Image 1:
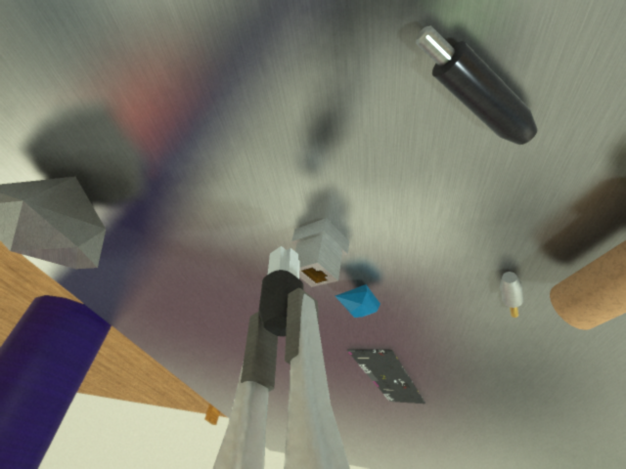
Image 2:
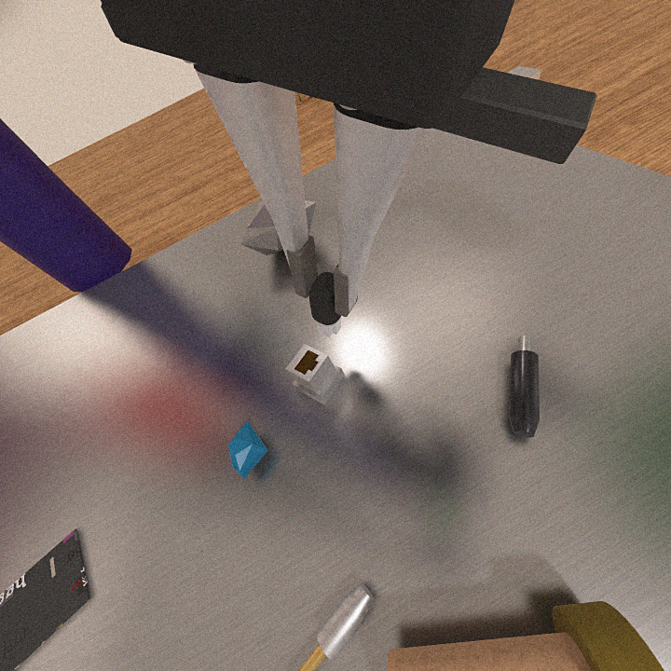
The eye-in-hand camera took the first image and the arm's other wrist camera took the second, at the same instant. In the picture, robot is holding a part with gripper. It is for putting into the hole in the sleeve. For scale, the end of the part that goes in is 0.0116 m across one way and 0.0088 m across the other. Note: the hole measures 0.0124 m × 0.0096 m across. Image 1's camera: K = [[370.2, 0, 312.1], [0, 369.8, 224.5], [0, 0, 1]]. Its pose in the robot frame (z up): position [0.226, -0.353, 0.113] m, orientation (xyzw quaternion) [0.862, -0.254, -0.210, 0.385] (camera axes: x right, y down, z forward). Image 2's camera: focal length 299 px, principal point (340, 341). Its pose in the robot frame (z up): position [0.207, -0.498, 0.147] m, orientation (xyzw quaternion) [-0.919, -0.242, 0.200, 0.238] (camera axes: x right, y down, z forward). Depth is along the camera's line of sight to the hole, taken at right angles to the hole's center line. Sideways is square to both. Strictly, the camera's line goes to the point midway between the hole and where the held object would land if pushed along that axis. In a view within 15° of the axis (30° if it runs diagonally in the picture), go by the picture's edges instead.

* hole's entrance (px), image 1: (314, 275)
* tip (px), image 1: (285, 256)
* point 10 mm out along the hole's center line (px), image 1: (310, 294)
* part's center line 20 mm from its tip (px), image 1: (282, 293)
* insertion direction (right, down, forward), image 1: [0.17, -0.77, 0.62]
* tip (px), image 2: (329, 326)
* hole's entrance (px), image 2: (306, 362)
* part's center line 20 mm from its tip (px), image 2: (328, 304)
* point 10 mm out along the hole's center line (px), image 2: (299, 352)
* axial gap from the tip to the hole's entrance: 3.3 mm
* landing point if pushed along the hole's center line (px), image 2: (331, 330)
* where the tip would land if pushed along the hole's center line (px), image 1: (286, 250)
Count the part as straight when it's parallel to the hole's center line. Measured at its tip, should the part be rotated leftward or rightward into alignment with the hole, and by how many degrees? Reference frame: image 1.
Rightward, 8.2°
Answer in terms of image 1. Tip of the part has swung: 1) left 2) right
1
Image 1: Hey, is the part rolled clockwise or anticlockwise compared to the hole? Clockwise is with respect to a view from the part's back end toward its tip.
anticlockwise
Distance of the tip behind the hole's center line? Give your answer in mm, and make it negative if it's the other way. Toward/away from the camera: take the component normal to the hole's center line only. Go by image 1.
-15.7
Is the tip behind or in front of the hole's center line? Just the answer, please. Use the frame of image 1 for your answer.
in front
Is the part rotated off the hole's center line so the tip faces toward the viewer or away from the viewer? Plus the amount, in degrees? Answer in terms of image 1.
away, 13.3 degrees
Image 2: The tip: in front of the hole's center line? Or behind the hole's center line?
behind
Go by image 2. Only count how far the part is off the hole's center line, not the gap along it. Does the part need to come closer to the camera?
Yes.
